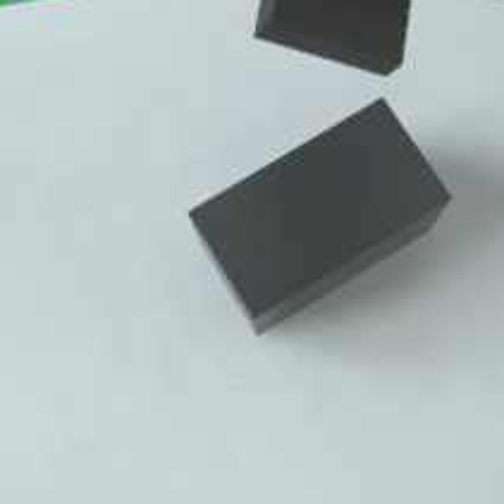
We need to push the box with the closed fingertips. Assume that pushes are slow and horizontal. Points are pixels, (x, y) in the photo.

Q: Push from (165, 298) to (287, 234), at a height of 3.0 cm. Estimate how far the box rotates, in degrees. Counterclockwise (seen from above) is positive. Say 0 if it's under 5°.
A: 0
